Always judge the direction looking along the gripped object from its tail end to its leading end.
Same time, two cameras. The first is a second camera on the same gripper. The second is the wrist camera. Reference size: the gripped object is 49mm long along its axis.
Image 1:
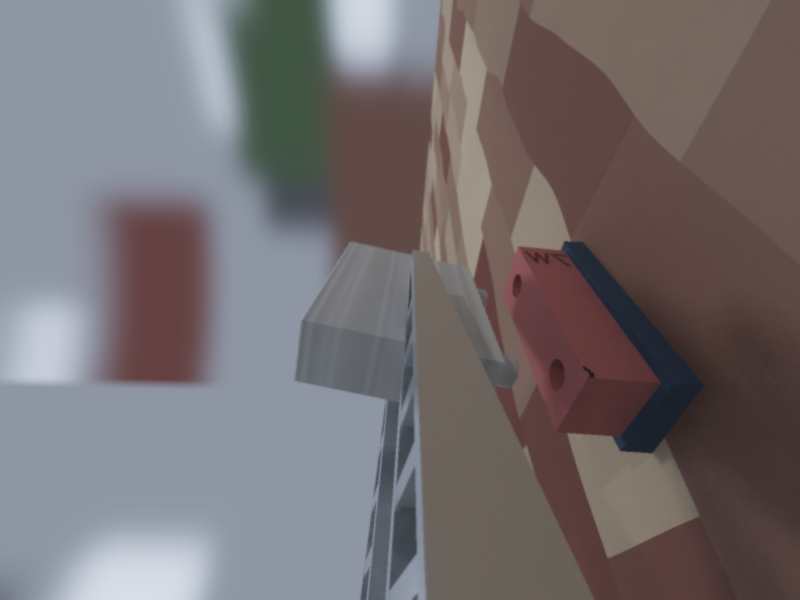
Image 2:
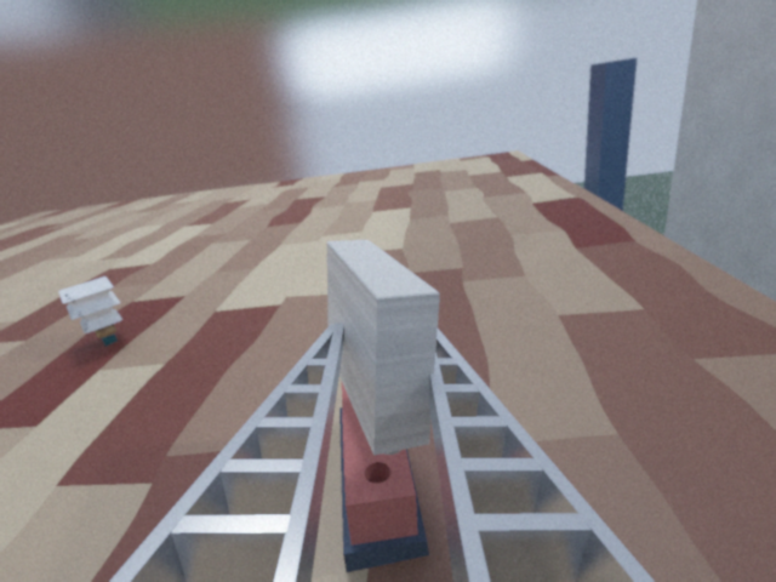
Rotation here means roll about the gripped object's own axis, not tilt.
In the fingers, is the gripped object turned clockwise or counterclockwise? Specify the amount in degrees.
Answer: 18 deg counterclockwise
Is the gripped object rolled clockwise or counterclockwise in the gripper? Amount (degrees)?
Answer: 18 deg counterclockwise
